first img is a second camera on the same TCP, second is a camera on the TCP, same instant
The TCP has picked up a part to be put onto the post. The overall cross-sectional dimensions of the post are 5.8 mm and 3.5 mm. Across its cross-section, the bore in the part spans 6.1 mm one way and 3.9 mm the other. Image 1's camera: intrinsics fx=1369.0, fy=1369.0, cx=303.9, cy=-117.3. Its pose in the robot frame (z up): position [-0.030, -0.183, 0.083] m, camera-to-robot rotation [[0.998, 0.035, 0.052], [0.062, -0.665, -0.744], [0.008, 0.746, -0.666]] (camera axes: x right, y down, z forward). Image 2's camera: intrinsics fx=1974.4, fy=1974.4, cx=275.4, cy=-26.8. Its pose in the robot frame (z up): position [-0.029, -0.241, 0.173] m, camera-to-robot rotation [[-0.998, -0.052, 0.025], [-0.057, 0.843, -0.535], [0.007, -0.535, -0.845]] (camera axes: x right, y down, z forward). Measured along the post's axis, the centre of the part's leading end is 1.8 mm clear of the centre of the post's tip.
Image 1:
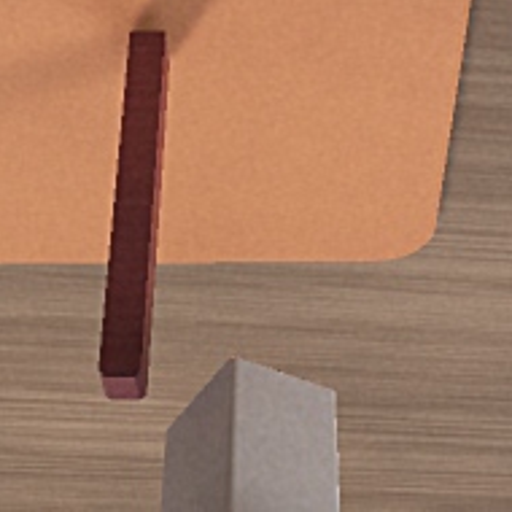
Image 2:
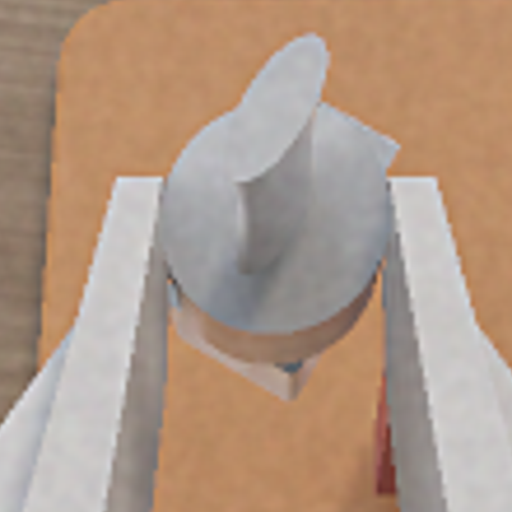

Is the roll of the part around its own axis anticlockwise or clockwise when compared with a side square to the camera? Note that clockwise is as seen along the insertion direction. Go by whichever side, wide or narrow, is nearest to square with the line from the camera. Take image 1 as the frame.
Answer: clockwise
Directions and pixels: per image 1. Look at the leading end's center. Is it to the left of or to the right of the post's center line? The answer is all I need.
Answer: right
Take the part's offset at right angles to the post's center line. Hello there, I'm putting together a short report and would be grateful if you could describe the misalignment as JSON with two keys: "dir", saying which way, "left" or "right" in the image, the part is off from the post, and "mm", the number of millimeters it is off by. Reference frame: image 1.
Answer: {"dir": "right", "mm": 10.7}
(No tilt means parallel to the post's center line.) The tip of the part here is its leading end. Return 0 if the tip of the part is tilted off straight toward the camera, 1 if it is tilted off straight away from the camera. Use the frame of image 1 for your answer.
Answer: 1
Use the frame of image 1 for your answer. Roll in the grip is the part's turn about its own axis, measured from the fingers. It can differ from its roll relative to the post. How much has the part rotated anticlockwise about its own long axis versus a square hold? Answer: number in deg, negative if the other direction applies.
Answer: -30
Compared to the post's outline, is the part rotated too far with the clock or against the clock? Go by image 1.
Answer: with
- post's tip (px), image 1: [122, 388]
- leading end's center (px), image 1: [249, 410]
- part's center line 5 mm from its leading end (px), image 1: [248, 465]
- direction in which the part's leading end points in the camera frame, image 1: [-0.02, -0.57, 0.82]
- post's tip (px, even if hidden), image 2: [422, 308]
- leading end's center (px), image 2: [275, 296]
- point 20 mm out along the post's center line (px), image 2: [444, 186]
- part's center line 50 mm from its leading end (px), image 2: [275, 119]
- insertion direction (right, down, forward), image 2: [-0.01, 0.54, 0.84]
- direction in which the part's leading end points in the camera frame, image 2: [0.00, 0.33, 0.95]
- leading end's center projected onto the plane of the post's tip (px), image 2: [275, 306]
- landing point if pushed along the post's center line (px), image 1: [250, 388]
